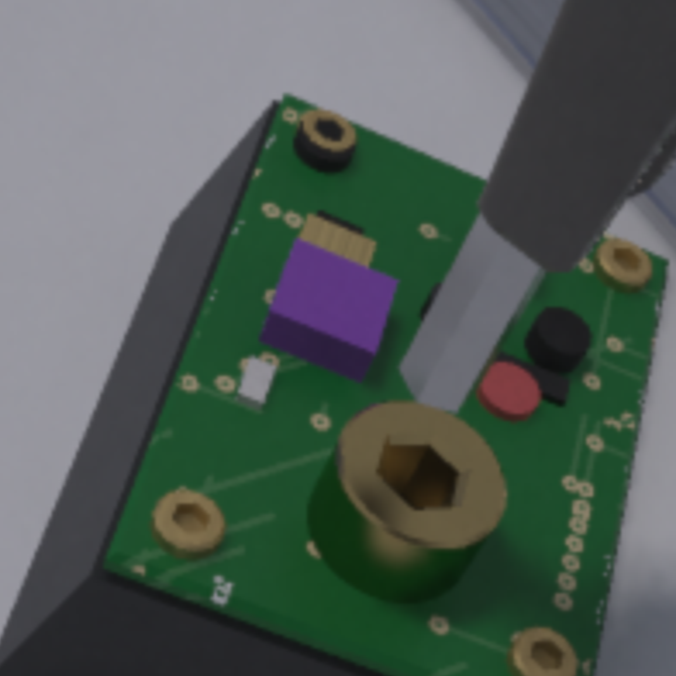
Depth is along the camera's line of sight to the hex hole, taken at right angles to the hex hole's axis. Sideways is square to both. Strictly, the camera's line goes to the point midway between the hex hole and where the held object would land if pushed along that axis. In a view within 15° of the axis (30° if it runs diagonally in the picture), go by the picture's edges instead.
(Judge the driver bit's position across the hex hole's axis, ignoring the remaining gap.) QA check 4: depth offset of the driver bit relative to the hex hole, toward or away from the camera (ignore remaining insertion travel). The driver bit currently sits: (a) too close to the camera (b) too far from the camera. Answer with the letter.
b
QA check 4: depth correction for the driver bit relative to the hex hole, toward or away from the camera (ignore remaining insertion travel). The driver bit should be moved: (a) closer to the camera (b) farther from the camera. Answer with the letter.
a
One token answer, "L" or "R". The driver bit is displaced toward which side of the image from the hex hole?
L
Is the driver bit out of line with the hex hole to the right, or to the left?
left
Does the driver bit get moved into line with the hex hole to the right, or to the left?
right
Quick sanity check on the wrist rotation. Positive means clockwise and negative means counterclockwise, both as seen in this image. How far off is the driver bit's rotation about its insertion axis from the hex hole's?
21°
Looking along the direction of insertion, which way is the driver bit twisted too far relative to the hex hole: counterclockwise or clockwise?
clockwise
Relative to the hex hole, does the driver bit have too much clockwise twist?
Yes.
